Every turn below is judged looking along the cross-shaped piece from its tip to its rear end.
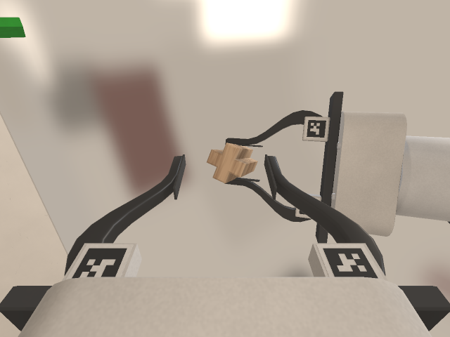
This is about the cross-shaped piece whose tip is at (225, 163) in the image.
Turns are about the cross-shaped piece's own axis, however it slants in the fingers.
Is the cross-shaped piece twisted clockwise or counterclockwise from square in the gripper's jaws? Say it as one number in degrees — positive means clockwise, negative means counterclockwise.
18.2
